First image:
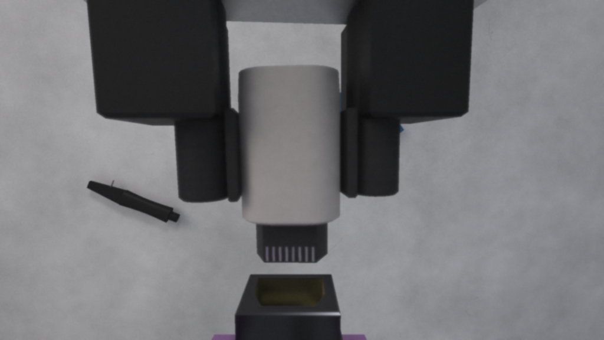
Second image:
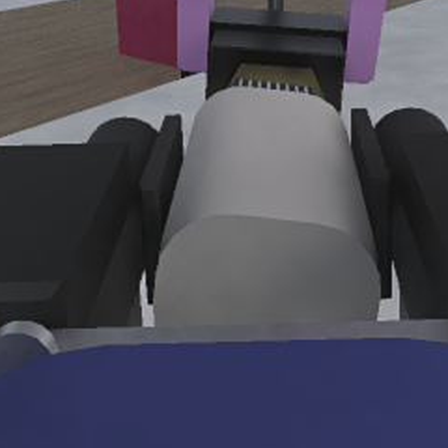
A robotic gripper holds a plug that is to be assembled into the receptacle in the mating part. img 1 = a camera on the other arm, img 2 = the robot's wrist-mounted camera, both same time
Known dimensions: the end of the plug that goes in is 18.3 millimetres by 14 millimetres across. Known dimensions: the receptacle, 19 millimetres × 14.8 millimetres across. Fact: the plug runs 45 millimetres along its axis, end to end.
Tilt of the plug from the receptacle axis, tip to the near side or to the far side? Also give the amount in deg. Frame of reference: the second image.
near side, 1°

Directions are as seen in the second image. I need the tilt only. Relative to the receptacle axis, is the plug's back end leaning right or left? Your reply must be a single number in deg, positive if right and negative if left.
1

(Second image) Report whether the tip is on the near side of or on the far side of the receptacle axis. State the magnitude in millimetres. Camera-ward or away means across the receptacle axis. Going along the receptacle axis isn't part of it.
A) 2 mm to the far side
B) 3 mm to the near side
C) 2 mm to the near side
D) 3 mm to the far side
C

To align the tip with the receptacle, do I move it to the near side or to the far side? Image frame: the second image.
far side

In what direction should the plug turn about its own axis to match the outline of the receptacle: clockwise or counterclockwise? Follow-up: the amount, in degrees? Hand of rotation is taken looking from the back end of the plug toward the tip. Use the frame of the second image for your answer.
counterclockwise, 3°

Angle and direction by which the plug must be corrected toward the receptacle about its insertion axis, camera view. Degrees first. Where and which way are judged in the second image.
3° counterclockwise

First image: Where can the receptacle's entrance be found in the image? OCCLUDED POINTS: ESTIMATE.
[289, 290]

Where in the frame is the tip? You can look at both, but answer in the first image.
[292, 252]

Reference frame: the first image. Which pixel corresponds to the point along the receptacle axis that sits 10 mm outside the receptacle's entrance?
[289, 255]

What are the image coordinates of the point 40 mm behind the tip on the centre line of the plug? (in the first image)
[289, 95]

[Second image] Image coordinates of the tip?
[268, 120]

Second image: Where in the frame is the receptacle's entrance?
[274, 103]

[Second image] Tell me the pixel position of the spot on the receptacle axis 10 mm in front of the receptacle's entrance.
[273, 125]

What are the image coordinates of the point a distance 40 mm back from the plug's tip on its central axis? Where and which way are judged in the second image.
[266, 271]

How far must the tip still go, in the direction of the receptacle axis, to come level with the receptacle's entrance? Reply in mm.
12 mm

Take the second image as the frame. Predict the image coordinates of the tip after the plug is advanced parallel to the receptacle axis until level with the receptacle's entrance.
[269, 95]

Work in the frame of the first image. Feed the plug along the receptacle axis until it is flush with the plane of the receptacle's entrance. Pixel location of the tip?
[292, 293]
